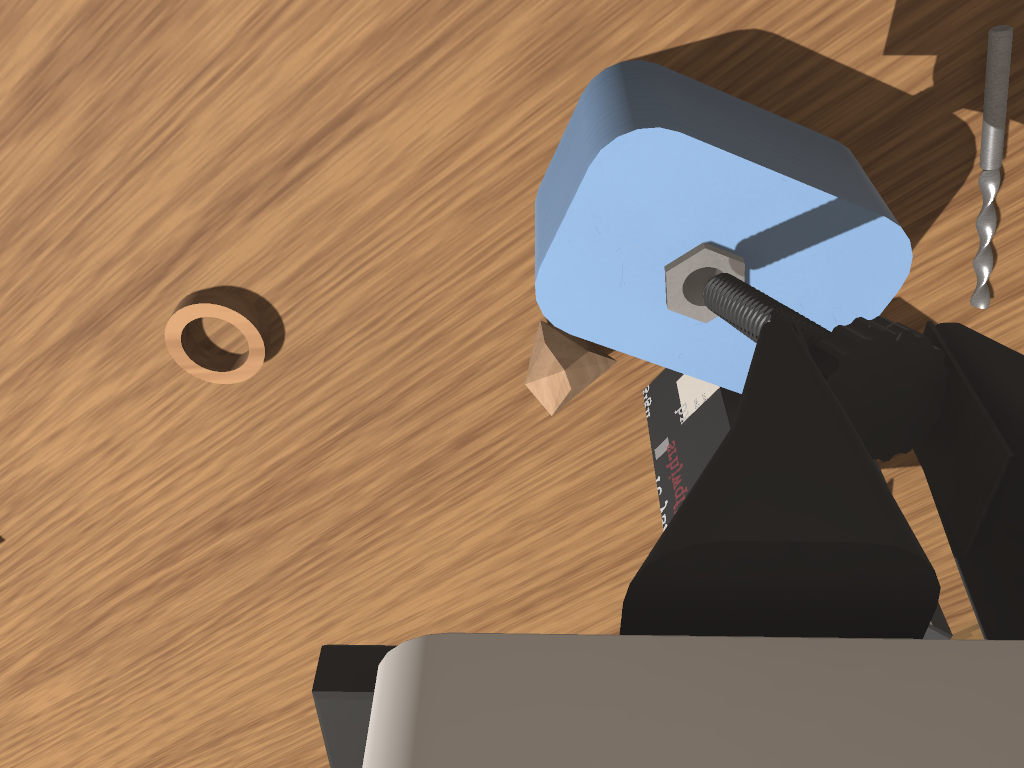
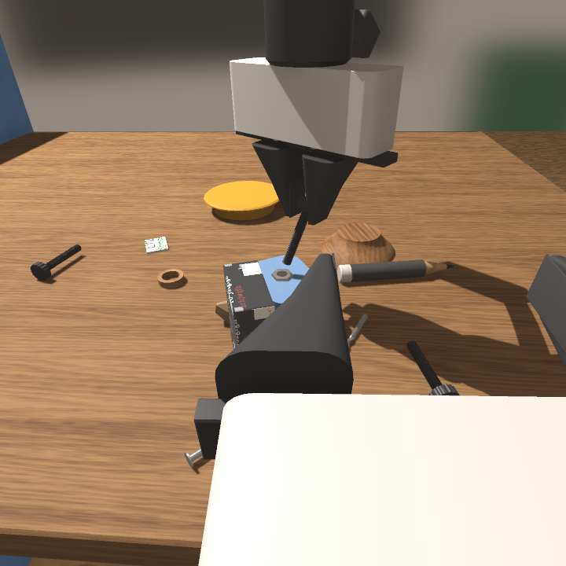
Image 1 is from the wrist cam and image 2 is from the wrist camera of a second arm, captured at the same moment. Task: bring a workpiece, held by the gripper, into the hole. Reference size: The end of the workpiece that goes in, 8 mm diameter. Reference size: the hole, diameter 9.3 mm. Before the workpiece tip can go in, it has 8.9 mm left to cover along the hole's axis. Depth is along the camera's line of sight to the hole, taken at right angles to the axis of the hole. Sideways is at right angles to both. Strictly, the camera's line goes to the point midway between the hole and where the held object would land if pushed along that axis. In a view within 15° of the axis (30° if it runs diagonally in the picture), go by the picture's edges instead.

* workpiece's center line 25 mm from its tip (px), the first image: [779, 330]
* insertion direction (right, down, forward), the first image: [0.02, -0.62, 0.79]
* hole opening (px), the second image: [282, 273]
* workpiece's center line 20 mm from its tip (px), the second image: [294, 242]
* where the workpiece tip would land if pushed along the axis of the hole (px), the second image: [286, 272]
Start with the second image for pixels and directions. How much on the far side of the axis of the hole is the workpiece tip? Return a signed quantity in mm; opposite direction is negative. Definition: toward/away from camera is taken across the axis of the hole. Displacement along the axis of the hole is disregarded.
2.4
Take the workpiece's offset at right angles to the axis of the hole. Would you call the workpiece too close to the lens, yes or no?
No
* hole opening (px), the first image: [705, 286]
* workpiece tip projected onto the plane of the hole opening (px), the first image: [713, 268]
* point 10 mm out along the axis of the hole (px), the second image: [281, 263]
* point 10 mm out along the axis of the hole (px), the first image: [713, 314]
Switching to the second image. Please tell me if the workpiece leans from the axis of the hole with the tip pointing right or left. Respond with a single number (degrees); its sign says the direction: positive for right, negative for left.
-20
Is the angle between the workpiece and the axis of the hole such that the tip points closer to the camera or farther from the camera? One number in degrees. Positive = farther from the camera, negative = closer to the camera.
-5
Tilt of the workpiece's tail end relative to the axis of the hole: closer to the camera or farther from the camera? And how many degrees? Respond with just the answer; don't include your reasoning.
5° farther
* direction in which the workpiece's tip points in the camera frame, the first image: [-0.18, -0.35, 0.92]
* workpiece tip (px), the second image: [286, 263]
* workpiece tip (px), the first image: [720, 292]
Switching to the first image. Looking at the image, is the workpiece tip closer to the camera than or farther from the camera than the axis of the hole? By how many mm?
3.6 mm closer
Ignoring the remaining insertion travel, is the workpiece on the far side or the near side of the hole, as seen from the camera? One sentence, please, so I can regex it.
It is on the near side.
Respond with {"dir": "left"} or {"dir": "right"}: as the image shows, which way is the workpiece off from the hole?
{"dir": "right"}
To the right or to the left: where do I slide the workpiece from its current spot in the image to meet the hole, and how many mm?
To the left, 2.5 mm
